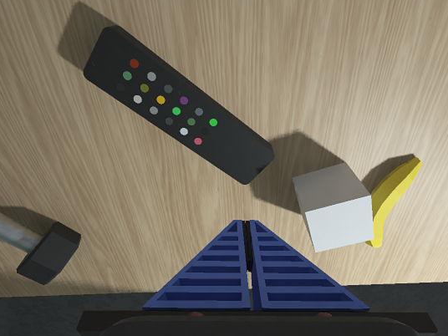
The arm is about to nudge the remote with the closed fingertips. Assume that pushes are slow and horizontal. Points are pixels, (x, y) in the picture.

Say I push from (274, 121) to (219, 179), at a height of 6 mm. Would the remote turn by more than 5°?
Yes.
